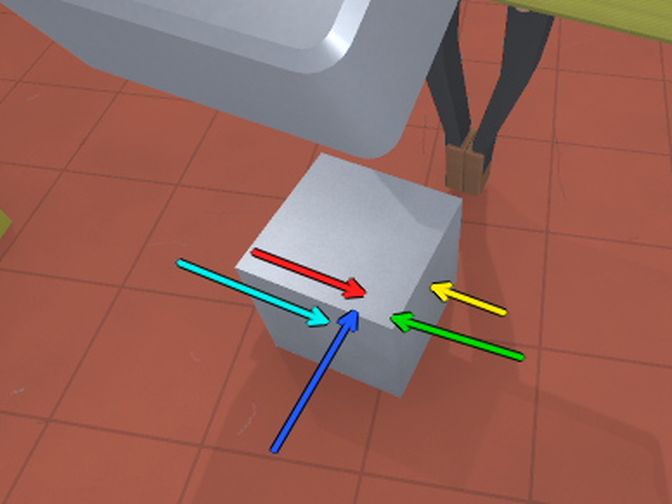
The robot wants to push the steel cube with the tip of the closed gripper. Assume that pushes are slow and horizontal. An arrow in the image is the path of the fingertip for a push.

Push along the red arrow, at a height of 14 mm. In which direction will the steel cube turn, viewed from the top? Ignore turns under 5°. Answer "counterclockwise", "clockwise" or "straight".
straight
